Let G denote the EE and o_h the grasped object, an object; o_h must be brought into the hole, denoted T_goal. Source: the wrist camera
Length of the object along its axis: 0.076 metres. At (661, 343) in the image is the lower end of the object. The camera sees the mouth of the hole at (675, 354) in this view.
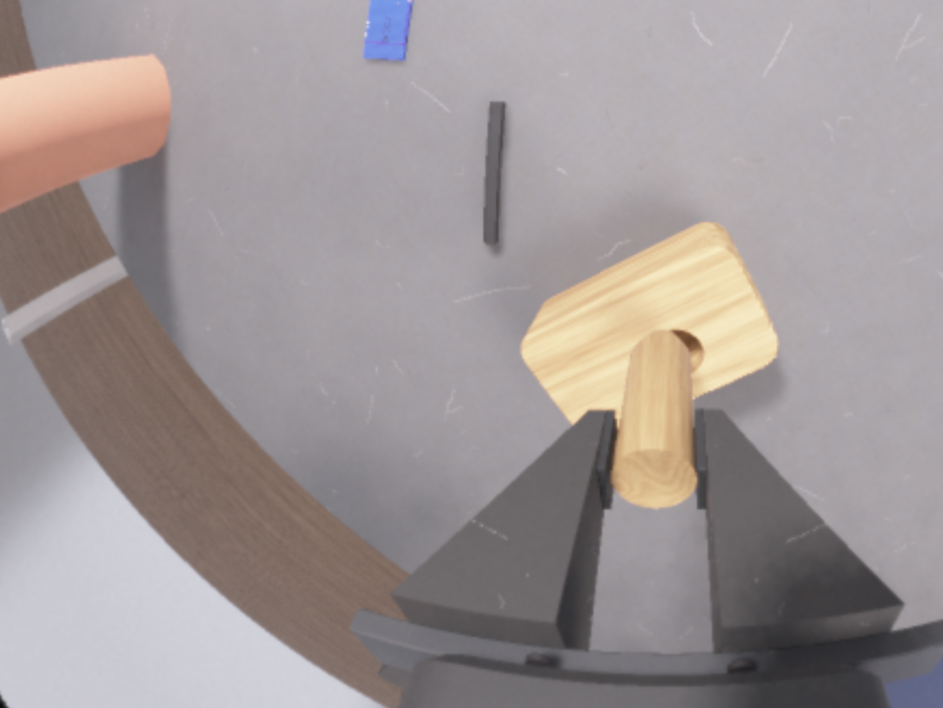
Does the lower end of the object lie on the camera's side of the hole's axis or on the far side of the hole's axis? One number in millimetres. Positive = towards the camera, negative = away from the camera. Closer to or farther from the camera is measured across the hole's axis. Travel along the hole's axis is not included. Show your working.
Tip at (661, 343), hole at (675, 354)
Gap along the axis ≈ 11.1 mm
Pushed straight in, it lands at (662, 329)
Its miss has a component of 24.0 px towards the camera
Scale that way ≈ 2.08 px/mm
Offset = 24.0 / 2.08 = 11.5 mm
Answer: 11.5
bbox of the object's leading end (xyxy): [645, 328, 678, 357]
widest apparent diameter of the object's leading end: 33 px
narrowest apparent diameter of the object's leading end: 28 px
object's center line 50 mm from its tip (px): (657, 421)
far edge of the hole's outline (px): (674, 378)
